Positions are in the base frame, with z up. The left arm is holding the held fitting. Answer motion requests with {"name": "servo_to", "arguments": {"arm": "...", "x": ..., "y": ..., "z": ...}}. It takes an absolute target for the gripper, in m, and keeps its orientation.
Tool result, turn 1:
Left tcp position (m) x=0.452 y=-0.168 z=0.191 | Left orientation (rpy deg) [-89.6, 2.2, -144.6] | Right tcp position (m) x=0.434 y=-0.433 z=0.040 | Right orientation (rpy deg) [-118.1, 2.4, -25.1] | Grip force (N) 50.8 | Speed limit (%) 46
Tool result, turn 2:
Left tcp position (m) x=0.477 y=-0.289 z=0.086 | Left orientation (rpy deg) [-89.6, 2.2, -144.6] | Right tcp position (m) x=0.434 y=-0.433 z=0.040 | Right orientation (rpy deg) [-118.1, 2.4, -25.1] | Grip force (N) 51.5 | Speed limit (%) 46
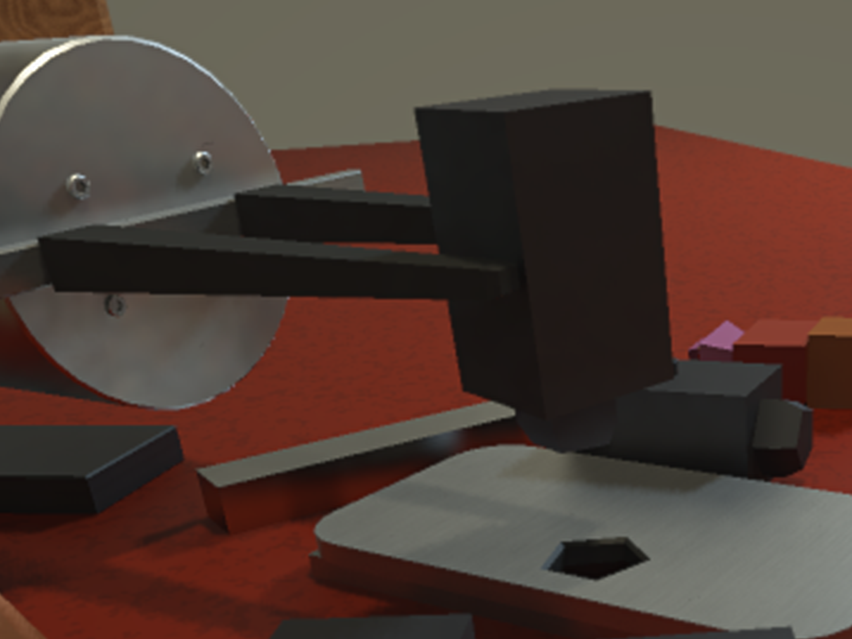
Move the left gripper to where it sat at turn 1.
{"name": "servo_to", "arguments": {"arm": "left", "x": 0.452, "y": -0.168, "z": 0.191}}
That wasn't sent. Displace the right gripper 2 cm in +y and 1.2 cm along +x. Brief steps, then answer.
Now at x=0.434 y=-0.433 z=0.040
Move by x=0.012 y=0.020 z=0.000
x: 0.434 + 0.012 = 0.446
y: -0.433 + 0.020 = -0.413
z: 0.040 + 0.000 = 0.040
Answer: {"name": "servo_to", "arguments": {"arm": "right", "x": 0.446, "y": -0.413, "z": 0.040}}
